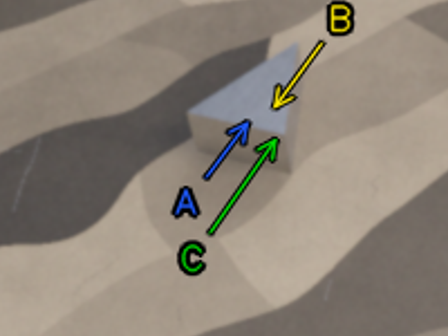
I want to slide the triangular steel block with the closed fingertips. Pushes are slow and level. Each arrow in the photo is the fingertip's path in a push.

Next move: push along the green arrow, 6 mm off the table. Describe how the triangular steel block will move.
It slides, and turns counterclockwise by about 25° (seen from above).
